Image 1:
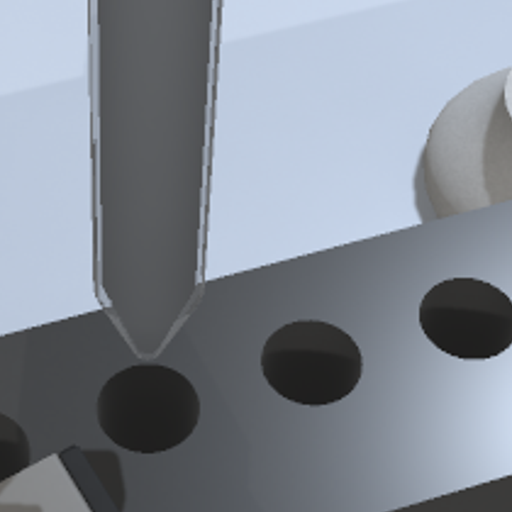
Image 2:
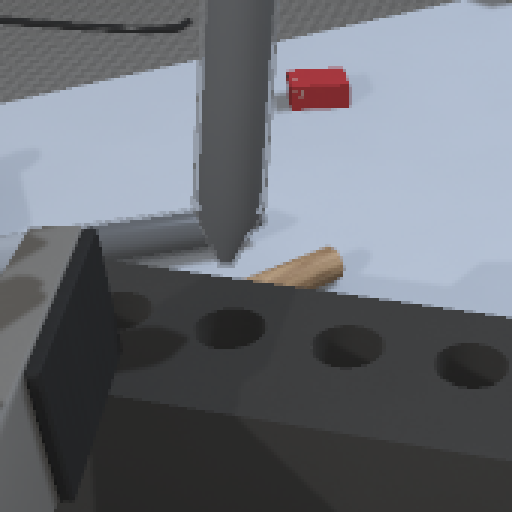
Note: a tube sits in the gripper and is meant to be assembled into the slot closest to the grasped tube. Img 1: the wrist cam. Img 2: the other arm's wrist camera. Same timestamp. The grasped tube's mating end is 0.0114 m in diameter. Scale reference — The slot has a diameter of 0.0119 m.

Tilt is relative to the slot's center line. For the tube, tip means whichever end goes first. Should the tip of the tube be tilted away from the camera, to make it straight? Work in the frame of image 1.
Yes
